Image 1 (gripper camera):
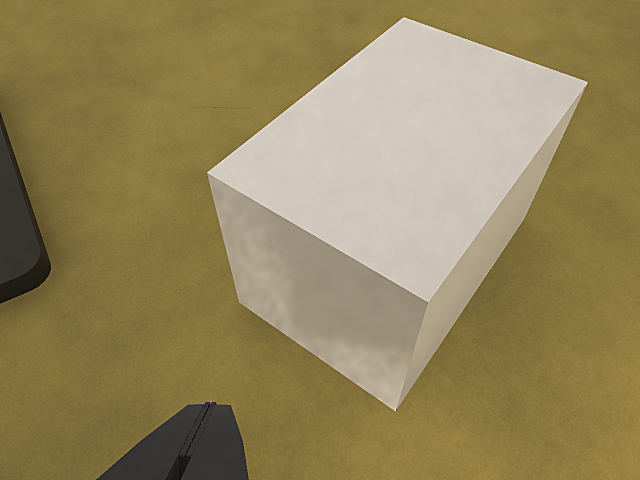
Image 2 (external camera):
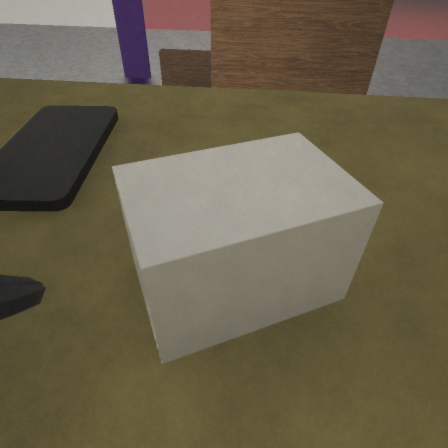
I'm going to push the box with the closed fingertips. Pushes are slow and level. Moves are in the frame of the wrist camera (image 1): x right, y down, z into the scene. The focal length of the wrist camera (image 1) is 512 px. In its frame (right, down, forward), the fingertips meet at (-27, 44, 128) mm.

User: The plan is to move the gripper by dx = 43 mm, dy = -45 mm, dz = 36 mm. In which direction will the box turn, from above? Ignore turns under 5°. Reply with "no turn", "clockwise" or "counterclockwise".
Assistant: no turn
